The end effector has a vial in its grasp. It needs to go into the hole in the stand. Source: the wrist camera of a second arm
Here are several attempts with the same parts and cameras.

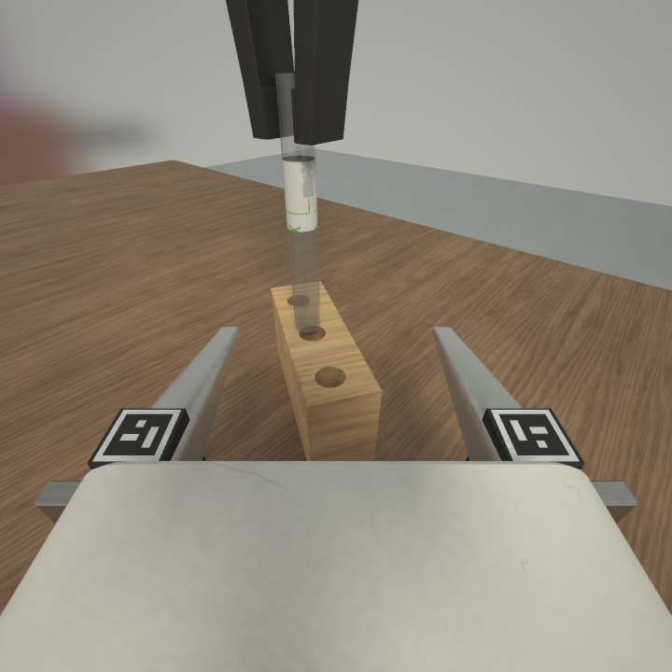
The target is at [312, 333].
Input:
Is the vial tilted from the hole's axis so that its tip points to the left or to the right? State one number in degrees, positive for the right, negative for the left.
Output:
0
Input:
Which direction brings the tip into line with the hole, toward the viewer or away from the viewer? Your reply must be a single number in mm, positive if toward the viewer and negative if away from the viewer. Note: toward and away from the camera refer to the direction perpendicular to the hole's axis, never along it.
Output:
3.3
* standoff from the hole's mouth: 1.7 mm

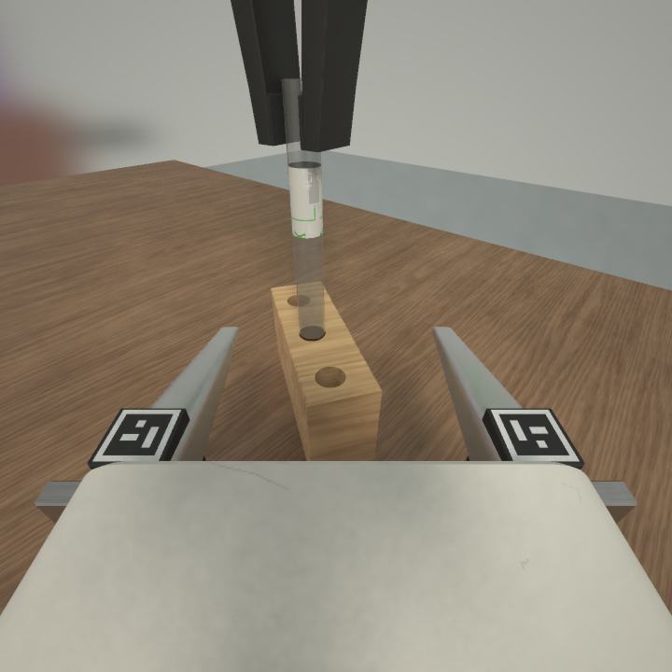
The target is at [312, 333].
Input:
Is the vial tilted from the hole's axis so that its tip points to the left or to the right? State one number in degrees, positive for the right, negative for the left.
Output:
0
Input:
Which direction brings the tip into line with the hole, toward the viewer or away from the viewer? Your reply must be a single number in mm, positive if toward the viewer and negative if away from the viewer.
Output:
0.0
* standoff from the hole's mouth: 0.1 mm

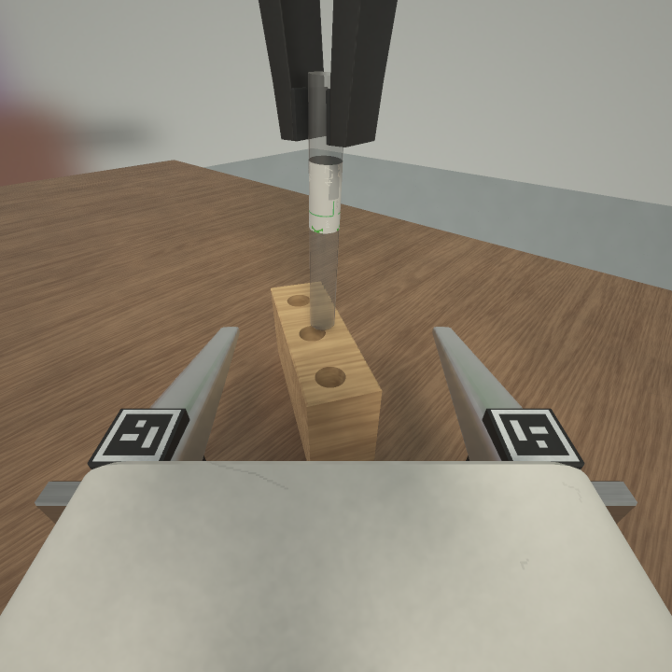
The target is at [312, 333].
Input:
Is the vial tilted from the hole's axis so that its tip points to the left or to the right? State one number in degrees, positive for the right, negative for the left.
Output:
-2
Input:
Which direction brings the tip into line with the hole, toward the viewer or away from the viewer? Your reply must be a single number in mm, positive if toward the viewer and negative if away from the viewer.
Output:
5.3
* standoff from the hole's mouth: 2.1 mm

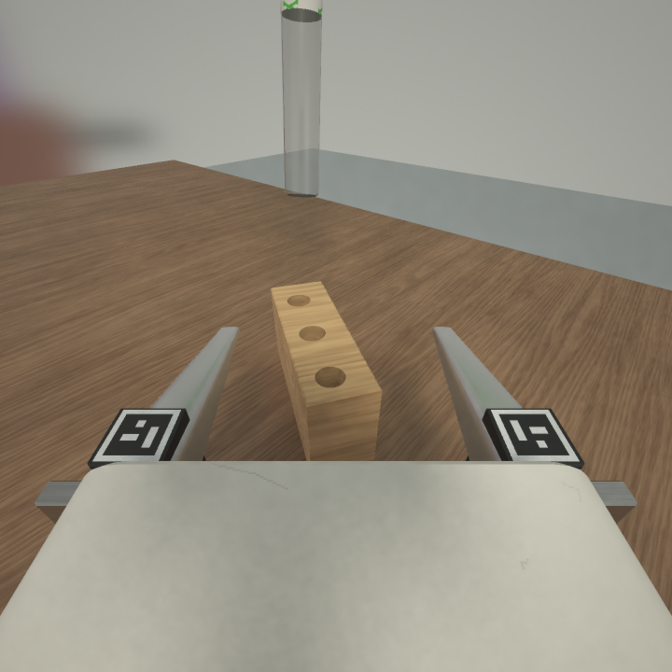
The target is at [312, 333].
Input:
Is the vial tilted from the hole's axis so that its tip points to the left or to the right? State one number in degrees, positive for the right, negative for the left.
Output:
-3
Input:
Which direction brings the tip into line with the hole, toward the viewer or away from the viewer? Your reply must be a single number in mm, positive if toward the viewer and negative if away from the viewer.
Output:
-5.8
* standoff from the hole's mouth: 68.8 mm

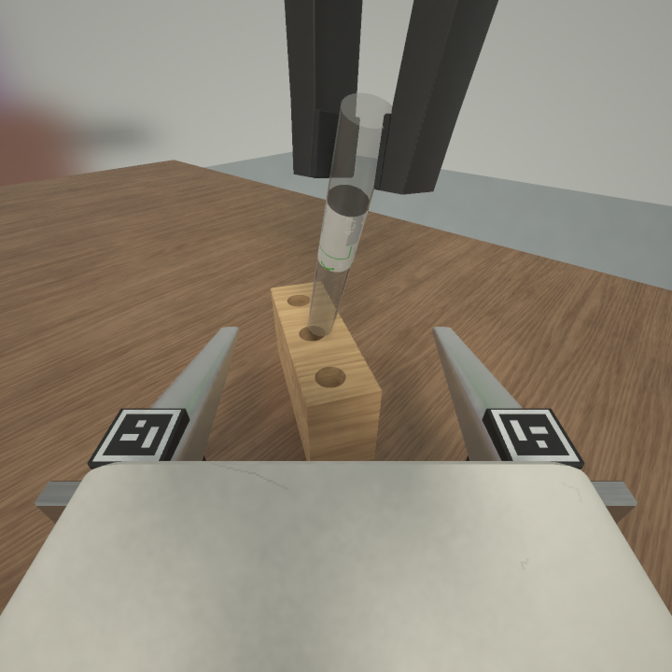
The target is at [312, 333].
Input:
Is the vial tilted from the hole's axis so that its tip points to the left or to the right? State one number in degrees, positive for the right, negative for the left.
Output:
-6
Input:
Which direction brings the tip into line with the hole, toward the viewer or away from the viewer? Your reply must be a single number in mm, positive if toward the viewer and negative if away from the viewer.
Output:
-4.2
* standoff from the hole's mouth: 7.5 mm

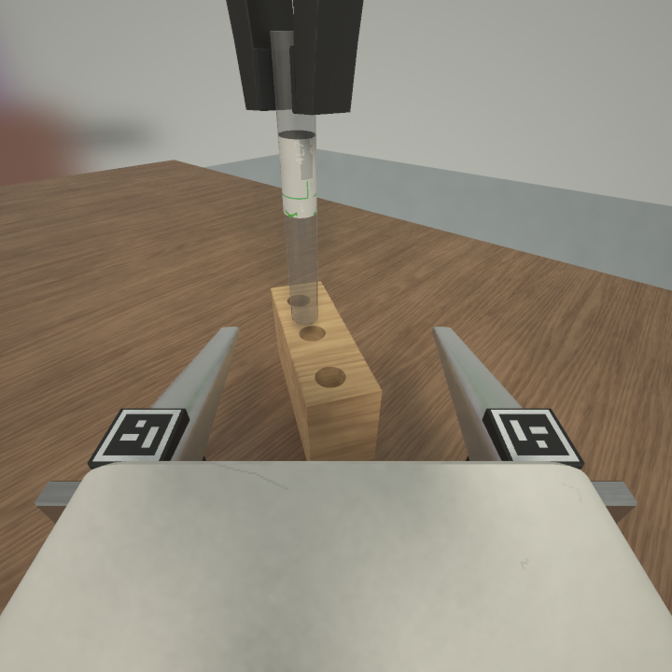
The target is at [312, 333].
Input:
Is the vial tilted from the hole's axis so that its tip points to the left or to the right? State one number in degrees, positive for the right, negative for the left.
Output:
-1
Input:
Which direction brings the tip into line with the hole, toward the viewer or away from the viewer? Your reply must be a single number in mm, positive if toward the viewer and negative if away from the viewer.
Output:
-3.1
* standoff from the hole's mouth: 11.7 mm

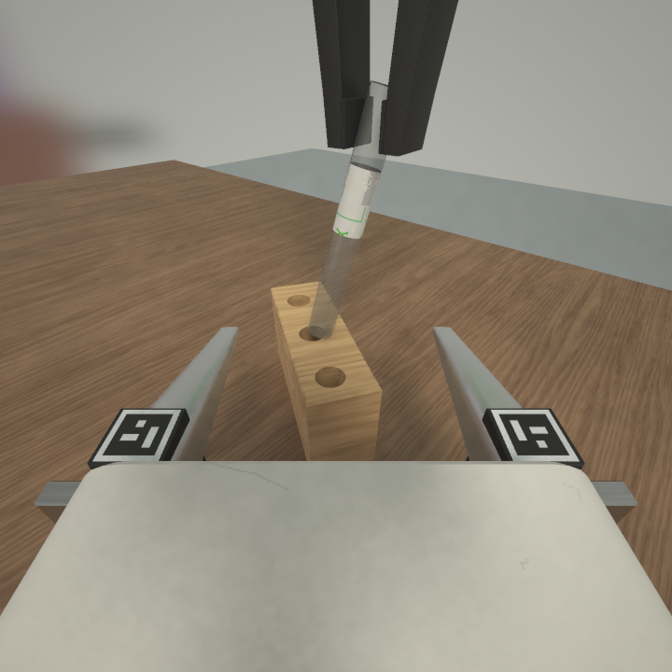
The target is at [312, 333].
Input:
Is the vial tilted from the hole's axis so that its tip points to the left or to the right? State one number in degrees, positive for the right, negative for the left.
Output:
-14
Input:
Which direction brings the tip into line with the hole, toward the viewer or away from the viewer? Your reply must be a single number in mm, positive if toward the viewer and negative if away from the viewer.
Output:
-1.3
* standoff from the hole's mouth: 1.6 mm

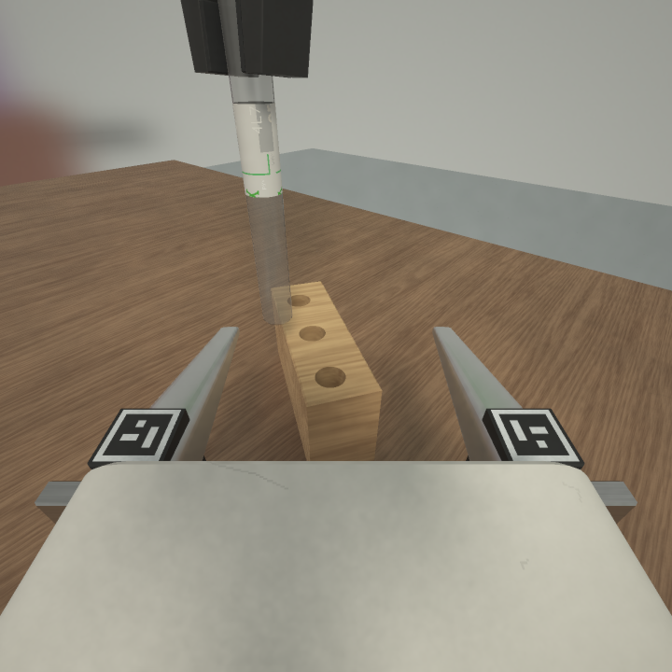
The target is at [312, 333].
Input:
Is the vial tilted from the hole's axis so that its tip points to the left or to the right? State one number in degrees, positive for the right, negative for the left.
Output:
0
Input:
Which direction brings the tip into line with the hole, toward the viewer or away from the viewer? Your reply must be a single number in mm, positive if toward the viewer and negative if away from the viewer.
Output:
-14.9
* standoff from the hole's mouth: 20.6 mm
